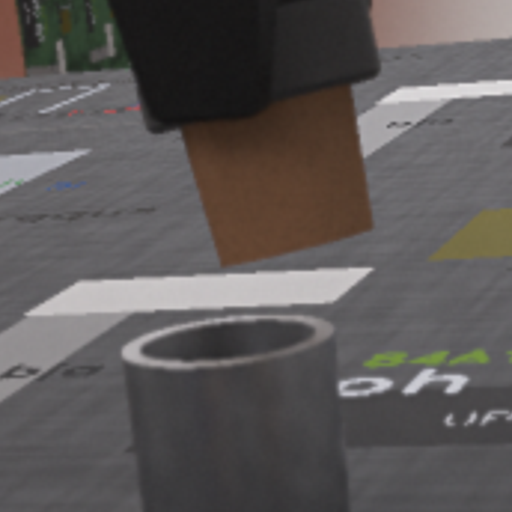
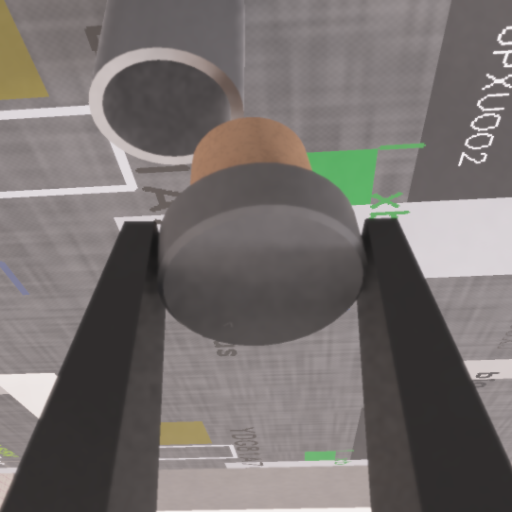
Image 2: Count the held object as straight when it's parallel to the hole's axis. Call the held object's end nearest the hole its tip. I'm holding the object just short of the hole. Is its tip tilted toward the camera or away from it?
Away from the camera.
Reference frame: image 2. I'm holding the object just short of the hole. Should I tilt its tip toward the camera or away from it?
Toward the camera.
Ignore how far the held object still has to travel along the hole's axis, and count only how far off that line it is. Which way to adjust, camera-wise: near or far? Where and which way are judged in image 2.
Near.
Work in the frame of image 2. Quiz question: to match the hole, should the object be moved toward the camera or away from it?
Toward it
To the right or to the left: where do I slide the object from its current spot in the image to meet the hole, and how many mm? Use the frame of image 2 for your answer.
To the left, 16.9 mm
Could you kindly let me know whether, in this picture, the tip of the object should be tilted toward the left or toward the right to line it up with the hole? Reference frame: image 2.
The tip should be tilted toward the right.
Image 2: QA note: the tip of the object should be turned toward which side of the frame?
Right
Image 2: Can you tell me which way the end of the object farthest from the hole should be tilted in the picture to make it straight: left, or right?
Left
